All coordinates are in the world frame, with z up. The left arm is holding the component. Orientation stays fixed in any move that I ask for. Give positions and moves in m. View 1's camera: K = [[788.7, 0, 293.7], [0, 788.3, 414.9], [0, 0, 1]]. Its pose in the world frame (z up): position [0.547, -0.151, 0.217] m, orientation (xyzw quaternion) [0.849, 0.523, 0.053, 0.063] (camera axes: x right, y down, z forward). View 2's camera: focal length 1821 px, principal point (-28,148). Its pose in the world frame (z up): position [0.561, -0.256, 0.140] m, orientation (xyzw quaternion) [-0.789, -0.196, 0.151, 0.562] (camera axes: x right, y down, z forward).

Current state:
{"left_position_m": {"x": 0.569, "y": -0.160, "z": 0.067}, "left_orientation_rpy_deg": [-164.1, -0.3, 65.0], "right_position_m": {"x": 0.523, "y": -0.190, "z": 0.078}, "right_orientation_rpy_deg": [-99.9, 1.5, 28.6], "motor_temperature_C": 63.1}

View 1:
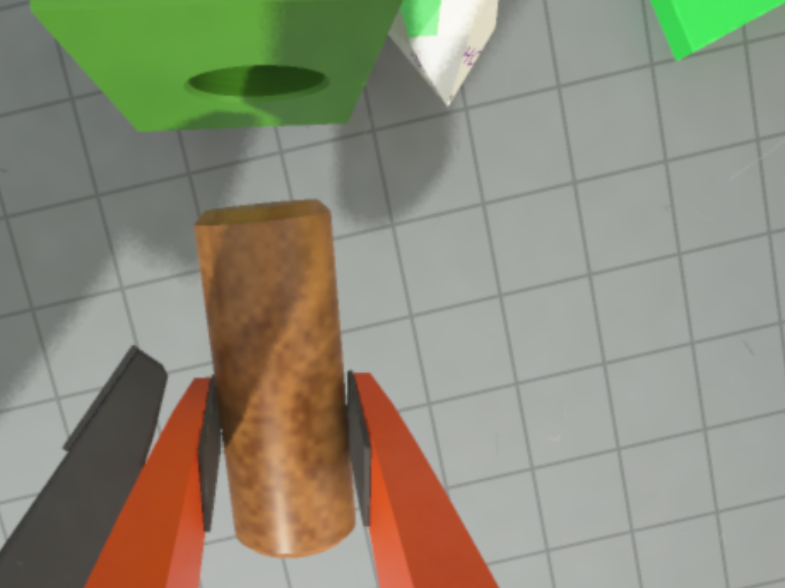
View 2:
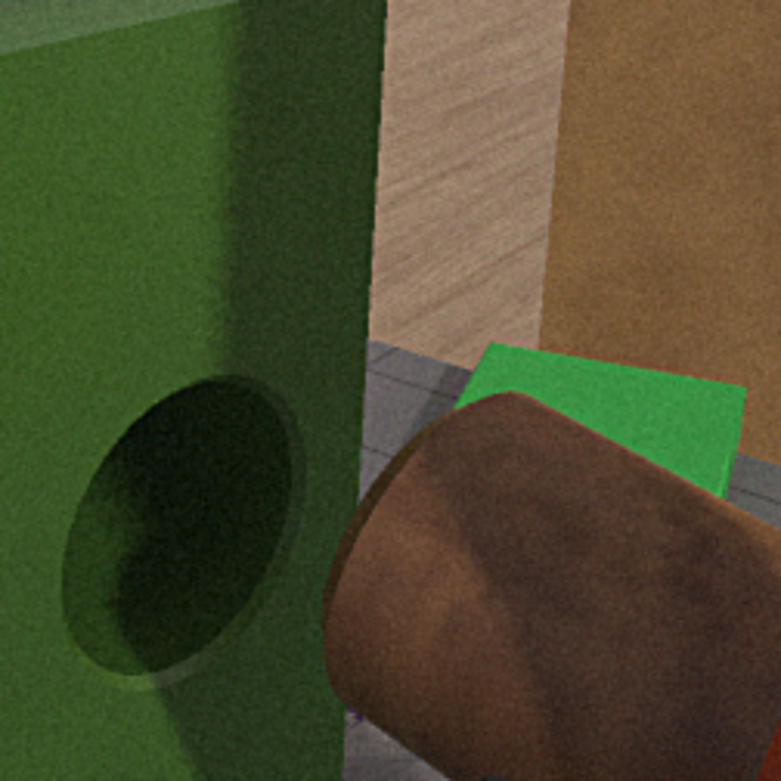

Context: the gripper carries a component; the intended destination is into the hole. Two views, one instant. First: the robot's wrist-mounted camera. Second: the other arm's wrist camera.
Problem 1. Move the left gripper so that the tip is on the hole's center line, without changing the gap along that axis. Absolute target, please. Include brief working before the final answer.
Now at {"x": 0.569, "y": -0.160, "z": 0.067}
Move by {"x": 0.000, "y": 0.000, "z": -0.010}
x: 0.569 + 0.000 = 0.569
y: -0.160 + 0.000 = -0.160
z: 0.067 - 0.010 = 0.057
Answer: {"x": 0.569, "y": -0.160, "z": 0.057}
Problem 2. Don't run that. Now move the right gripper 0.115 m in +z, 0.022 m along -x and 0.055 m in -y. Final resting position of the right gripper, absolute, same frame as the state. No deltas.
{"x": 0.501, "y": -0.245, "z": 0.193}
